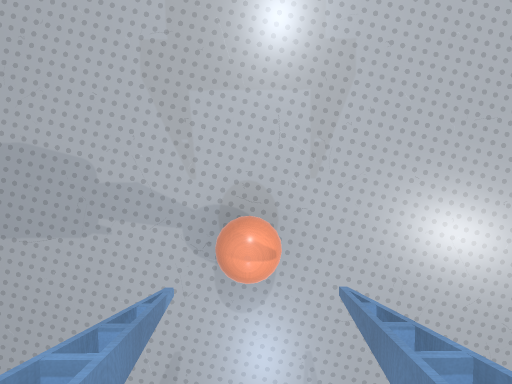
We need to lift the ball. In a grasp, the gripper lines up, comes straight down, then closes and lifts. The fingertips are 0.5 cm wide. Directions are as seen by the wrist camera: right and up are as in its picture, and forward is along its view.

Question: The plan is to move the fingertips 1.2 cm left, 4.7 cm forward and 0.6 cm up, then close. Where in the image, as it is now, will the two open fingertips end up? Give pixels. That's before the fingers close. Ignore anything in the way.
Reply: (176, 257) and (300, 256)

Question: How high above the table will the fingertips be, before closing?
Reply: 2.9 cm

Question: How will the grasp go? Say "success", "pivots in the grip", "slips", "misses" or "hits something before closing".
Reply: success

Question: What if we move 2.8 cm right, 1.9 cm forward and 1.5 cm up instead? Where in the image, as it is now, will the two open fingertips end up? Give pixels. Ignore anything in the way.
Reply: (231, 254) and (376, 253)

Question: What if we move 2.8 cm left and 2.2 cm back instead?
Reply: (95, 310) and (291, 309)
